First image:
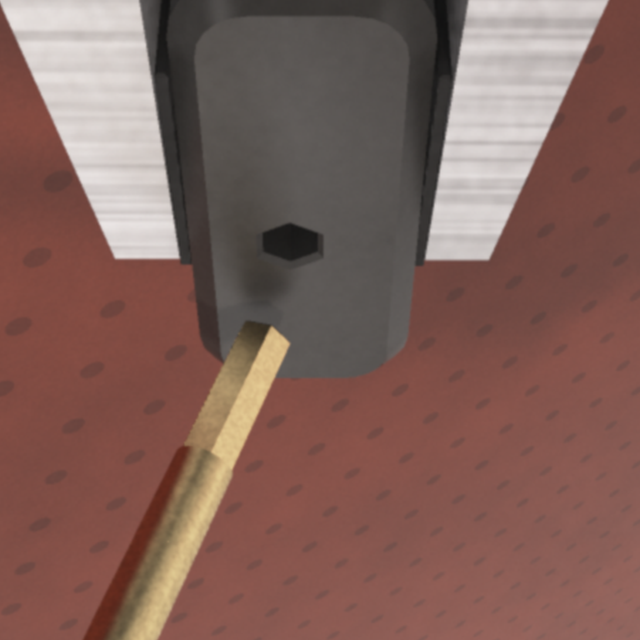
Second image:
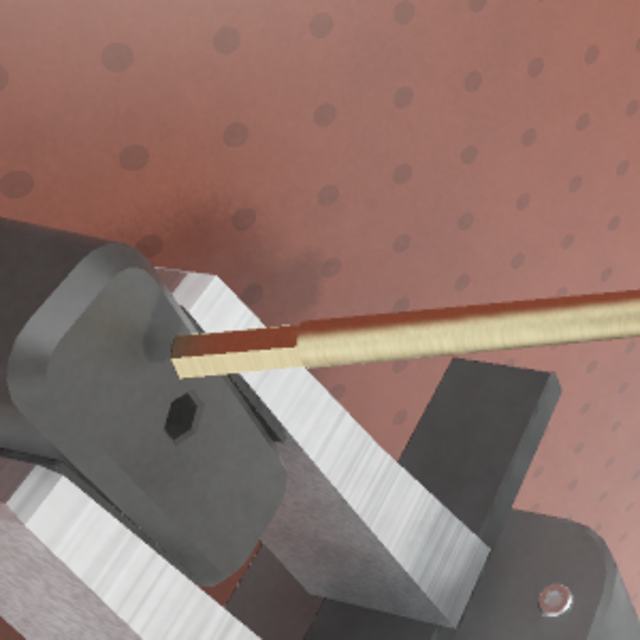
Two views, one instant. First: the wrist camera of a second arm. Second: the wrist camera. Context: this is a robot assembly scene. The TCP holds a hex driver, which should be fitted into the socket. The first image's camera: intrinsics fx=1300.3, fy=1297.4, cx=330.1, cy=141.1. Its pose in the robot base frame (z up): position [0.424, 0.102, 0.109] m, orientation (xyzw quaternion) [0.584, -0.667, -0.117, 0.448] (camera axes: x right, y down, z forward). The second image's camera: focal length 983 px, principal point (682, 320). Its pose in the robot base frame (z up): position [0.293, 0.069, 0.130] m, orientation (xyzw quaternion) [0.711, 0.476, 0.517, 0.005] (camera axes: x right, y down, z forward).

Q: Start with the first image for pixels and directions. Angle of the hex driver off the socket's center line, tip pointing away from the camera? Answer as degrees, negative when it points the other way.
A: -2

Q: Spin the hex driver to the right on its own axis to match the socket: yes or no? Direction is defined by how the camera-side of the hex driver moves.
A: no

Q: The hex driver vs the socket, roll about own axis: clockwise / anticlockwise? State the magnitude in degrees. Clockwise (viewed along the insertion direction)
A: clockwise, 18°

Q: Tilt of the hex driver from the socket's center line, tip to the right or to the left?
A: right

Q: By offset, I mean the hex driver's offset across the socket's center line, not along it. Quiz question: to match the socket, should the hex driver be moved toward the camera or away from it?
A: Toward it

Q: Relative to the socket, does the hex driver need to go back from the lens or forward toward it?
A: Forward toward the lens, 7.1 mm.

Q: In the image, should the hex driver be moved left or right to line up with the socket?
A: Right

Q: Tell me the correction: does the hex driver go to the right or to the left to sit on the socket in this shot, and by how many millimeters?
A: To the right, 1.5 millimeters
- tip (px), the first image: (265, 335)
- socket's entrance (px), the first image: (290, 246)
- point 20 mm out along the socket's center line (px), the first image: (285, 543)
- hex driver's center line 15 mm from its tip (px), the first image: (170, 535)
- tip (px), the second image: (180, 356)
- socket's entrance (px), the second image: (184, 417)
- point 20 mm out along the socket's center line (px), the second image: (399, 470)
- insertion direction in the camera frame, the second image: [-0.96, -0.20, 0.19]
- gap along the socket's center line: 2.0 mm
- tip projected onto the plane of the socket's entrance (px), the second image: (158, 351)
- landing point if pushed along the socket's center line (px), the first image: (266, 311)

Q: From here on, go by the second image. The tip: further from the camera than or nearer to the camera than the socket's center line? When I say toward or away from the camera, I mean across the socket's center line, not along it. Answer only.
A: nearer

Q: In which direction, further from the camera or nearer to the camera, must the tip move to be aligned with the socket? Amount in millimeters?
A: further, 5.6 mm
